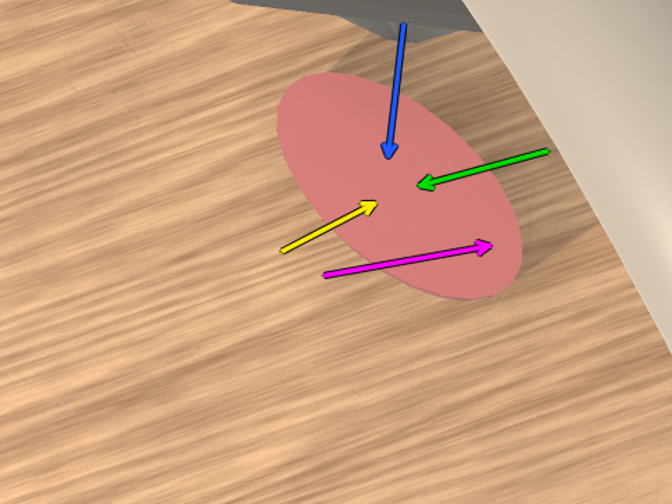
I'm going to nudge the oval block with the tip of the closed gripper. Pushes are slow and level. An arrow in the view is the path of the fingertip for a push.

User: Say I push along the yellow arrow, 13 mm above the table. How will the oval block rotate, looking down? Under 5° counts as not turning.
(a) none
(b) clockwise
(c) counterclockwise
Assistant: a

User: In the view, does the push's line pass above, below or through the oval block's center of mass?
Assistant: Through it

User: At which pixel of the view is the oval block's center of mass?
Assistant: (399, 189)

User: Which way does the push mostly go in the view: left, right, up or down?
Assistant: right

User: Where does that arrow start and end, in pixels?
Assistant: From (282, 251) to (374, 203)
